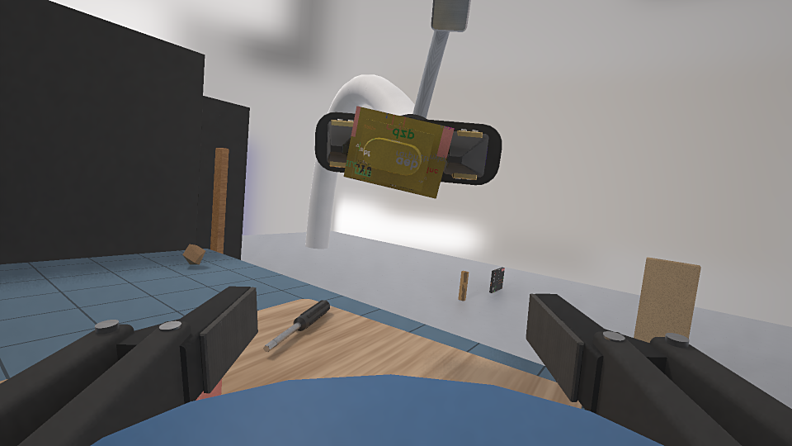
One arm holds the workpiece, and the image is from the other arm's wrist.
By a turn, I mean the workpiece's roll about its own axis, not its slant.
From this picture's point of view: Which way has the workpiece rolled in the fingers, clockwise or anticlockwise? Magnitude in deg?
8° clockwise
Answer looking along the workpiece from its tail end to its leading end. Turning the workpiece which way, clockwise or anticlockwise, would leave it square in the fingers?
Clockwise
